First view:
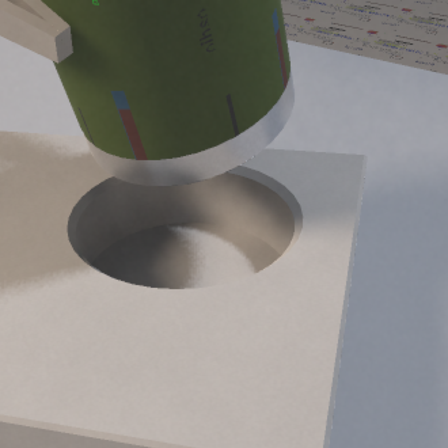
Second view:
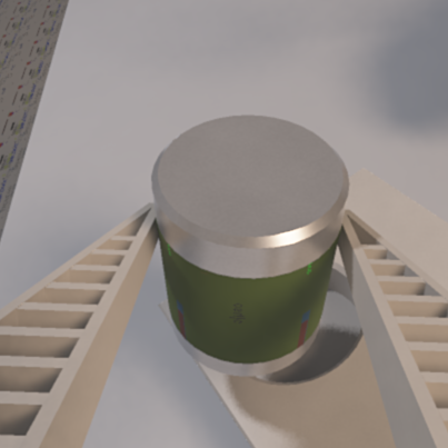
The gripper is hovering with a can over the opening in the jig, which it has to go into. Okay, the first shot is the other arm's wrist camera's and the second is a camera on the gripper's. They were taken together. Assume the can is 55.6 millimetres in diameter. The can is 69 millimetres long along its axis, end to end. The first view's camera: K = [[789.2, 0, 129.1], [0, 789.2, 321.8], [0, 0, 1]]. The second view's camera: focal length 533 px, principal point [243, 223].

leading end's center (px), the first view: [190, 118]
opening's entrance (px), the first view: [183, 217]
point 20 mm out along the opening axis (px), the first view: [180, 149]
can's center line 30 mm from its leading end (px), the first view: [161, 18]
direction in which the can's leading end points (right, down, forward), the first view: [0.28, 0.61, 0.74]
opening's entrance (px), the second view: [289, 313]
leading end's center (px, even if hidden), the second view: [245, 310]
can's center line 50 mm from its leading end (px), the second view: [248, 217]
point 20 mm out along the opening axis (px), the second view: [278, 284]
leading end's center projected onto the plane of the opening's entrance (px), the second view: [258, 338]
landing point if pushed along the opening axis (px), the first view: [192, 185]
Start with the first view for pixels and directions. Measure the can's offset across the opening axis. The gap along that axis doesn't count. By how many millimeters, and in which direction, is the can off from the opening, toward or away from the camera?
16 mm away from the camera
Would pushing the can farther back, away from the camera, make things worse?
Yes
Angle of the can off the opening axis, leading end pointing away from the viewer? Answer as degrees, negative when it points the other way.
11
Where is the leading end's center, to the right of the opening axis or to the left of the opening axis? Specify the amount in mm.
right, 3 mm
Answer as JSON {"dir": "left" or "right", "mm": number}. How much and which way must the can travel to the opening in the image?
{"dir": "left", "mm": 3}
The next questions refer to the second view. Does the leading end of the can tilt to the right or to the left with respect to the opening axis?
left
